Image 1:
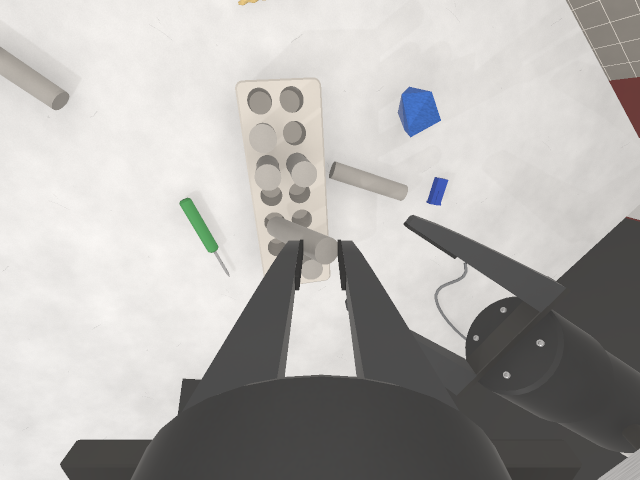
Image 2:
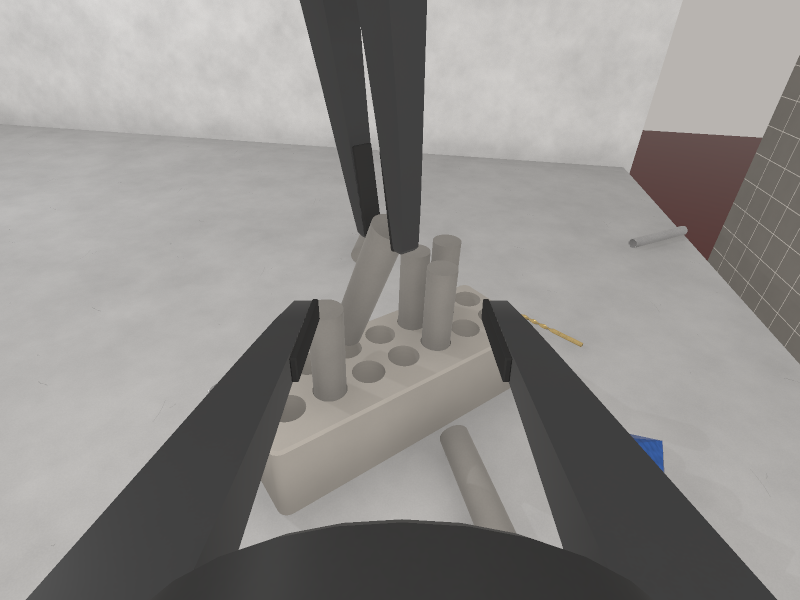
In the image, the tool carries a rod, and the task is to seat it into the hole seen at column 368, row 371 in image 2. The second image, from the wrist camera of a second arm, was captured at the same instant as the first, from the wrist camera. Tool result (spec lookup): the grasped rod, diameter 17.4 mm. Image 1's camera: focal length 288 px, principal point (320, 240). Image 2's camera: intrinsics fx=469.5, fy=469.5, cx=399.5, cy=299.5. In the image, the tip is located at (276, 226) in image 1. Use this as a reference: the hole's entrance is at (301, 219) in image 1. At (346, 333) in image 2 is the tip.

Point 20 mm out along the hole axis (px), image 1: (304, 226)
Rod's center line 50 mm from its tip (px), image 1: (303, 239)
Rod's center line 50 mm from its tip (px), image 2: (370, 274)
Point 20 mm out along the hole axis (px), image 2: (368, 343)
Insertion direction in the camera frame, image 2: [-0.03, 0.83, 0.55]
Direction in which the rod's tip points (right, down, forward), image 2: [-0.32, 0.64, 0.70]
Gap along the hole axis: 11.8 mm
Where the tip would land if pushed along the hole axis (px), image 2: (347, 349)
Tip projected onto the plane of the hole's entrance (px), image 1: (276, 222)

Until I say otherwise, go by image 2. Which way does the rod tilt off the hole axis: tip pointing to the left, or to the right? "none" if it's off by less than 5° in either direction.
Left

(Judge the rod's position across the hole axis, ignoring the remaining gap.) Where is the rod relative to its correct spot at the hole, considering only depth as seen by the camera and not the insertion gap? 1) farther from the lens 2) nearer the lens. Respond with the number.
1

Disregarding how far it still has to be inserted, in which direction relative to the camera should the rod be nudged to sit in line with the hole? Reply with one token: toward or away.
toward

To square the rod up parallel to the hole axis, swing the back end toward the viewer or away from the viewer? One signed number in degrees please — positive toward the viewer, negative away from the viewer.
-16
